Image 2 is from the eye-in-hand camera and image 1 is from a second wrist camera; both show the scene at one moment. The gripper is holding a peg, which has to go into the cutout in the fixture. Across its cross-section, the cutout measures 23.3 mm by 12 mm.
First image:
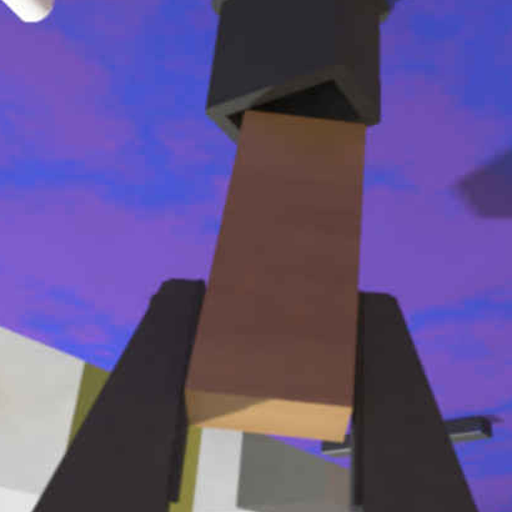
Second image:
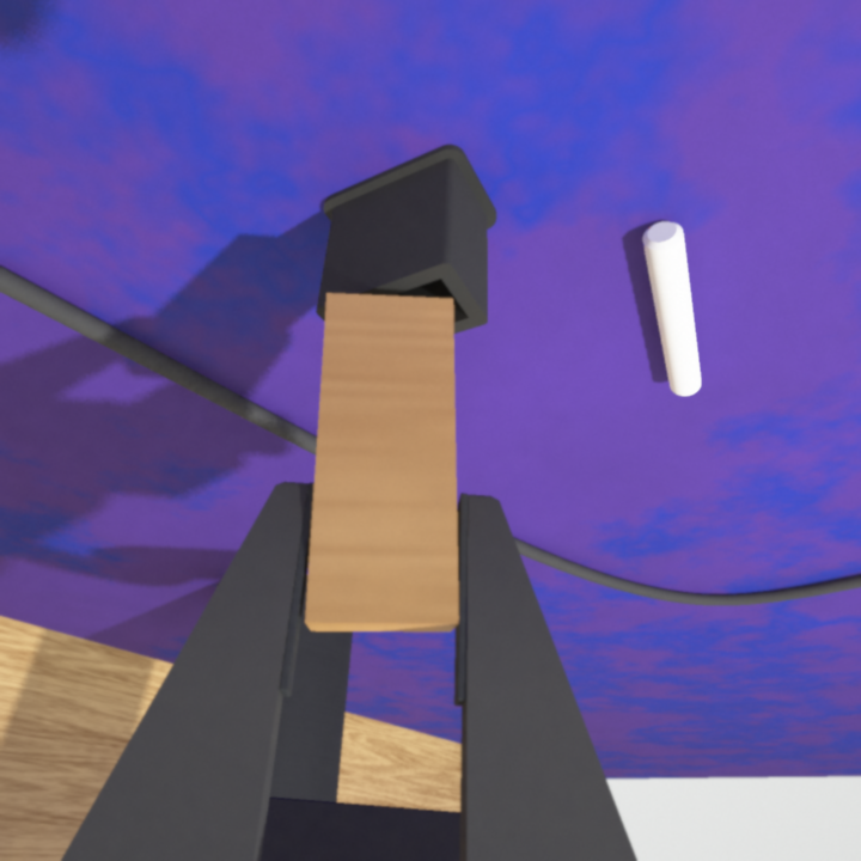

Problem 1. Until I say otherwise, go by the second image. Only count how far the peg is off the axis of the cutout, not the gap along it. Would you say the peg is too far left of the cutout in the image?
Yes
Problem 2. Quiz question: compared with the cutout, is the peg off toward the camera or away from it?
Toward it
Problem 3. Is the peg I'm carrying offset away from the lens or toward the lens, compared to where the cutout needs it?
It's offset toward the lens.
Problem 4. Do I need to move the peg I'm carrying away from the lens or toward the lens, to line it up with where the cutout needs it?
I need to move it away from the lens.
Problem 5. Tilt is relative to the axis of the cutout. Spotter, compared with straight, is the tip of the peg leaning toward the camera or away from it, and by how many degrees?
Toward the camera, 9°
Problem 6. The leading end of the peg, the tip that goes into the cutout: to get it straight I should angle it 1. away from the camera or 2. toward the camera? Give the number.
1
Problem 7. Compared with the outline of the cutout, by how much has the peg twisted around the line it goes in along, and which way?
Clockwise, 33°.
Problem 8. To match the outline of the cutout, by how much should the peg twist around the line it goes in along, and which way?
Anticlockwise, 33°.
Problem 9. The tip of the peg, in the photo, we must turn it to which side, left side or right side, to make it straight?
right
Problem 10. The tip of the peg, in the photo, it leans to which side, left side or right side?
left
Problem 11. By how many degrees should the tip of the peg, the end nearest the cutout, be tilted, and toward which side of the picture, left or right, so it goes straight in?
3° to the right
